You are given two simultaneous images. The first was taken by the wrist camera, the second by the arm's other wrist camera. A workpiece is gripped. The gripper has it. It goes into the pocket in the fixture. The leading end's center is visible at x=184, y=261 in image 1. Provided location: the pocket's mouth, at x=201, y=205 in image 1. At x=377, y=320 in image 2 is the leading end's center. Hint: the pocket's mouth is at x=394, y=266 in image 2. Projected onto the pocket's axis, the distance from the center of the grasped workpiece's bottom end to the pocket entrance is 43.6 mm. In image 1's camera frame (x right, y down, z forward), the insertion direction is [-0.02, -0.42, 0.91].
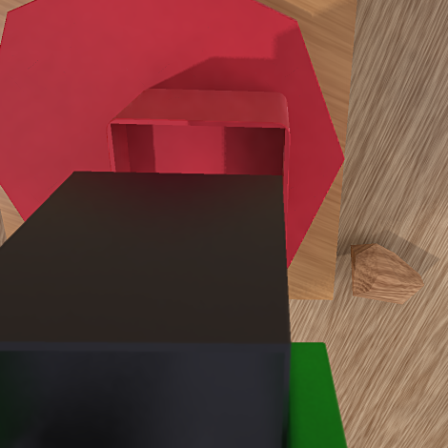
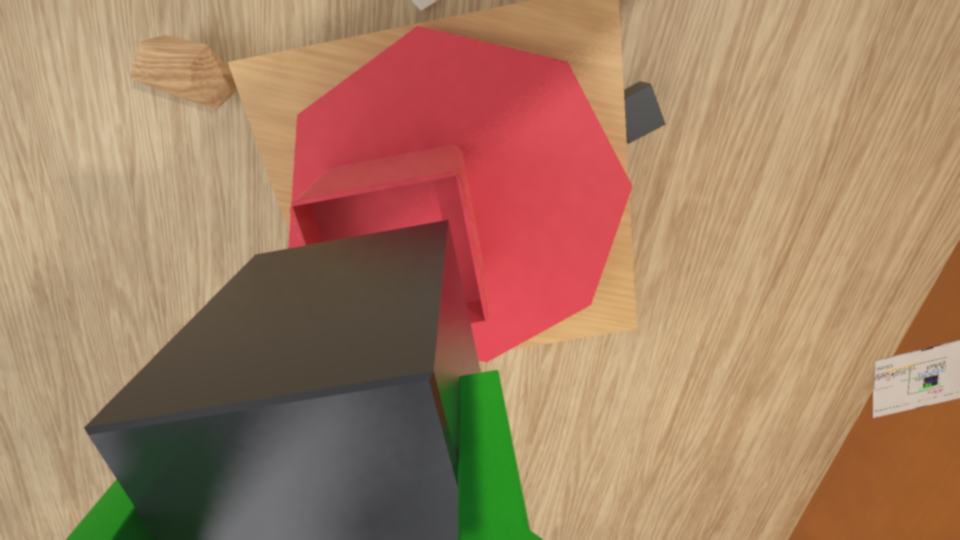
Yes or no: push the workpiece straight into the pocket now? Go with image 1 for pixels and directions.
Yes. It's lined up and straight, so push it straight in.
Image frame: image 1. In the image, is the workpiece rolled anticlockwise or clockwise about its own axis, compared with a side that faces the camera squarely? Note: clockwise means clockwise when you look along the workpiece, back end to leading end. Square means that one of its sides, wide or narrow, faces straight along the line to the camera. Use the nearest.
Anticlockwise
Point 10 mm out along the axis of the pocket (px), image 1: x=198, y=216
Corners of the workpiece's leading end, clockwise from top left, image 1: x=79, y=173, x=278, y=177, x=274, y=336, x=102, y=334
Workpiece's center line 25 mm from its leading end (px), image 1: x=171, y=307
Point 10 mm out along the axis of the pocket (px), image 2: x=391, y=277
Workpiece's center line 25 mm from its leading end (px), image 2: x=363, y=365
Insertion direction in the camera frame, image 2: [-0.02, -0.42, 0.91]
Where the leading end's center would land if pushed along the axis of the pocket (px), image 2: x=393, y=266
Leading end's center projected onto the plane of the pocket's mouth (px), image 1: x=202, y=205
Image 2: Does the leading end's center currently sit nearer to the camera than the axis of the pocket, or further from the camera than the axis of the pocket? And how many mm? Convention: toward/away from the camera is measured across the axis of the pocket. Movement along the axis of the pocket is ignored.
0.1 mm further
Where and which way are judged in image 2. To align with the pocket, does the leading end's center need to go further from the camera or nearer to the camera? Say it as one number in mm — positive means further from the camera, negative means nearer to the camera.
-0.1
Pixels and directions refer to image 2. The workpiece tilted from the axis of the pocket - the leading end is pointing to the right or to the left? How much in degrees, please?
0 degrees
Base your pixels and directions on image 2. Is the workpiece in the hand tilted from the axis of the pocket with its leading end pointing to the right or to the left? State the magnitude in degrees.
0 degrees
